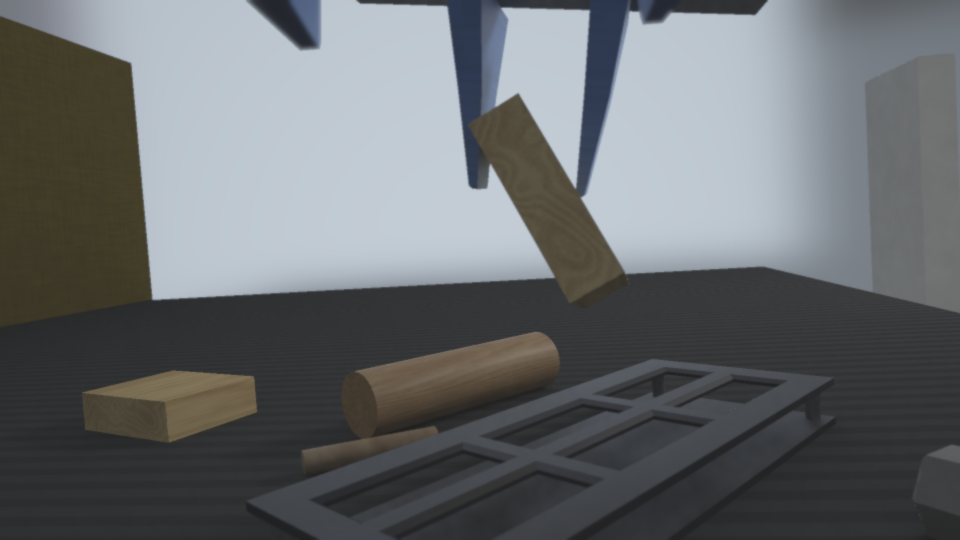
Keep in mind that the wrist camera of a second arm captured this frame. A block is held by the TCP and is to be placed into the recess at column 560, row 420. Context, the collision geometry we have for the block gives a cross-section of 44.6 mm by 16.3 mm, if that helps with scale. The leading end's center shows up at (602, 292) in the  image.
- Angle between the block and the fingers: 38°

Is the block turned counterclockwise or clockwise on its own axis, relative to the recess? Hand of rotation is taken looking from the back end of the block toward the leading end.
Counterclockwise
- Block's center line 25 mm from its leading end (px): (559, 219)
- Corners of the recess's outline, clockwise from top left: (487, 435), (582, 400), (625, 407), (532, 446)
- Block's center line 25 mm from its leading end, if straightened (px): (597, 205)

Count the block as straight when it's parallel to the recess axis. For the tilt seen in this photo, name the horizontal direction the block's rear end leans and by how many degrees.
Left, 26°

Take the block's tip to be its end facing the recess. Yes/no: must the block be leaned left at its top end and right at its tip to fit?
no
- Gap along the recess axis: 39.0 mm

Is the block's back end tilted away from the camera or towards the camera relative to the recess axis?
Away

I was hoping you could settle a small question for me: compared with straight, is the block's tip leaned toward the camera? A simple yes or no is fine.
Yes

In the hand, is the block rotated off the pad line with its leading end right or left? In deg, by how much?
35° right
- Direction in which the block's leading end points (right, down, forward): [0.47, 0.86, -0.20]
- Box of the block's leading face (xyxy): [569, 272, 629, 308]

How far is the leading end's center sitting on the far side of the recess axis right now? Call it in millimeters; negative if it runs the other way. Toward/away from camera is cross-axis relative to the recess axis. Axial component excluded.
-6.2

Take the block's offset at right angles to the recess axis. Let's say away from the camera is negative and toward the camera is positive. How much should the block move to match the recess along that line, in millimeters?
-6.2 mm
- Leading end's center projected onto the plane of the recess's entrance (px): (610, 425)
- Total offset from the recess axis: 15.9 mm
